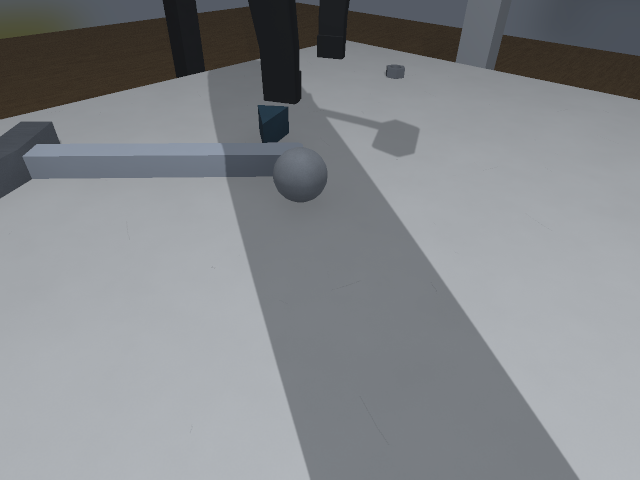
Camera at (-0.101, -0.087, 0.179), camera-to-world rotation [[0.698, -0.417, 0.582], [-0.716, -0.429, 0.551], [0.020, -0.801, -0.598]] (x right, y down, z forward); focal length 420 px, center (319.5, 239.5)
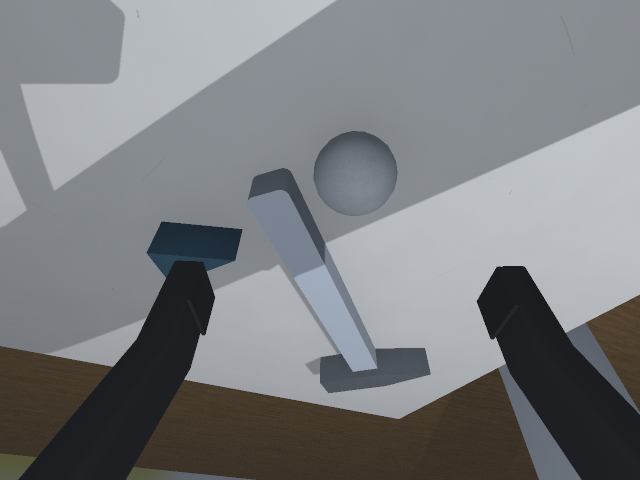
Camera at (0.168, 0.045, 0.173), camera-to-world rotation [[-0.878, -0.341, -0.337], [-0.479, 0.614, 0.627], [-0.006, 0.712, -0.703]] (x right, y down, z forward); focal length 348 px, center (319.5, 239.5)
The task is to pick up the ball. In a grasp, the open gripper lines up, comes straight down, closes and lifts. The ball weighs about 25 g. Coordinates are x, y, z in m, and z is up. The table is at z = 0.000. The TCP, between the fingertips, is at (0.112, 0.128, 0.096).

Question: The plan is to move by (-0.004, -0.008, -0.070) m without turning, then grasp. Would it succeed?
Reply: Yes.

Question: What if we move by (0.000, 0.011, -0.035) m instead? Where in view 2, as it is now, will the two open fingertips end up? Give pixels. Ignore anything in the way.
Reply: (220, 232) and (441, 235)
